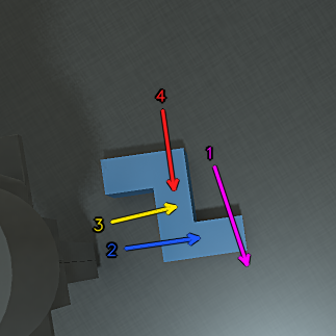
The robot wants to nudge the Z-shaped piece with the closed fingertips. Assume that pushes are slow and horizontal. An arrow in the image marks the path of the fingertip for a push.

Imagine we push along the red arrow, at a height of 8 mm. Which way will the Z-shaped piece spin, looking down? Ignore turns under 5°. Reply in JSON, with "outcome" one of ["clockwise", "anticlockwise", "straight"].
{"outcome": "straight"}
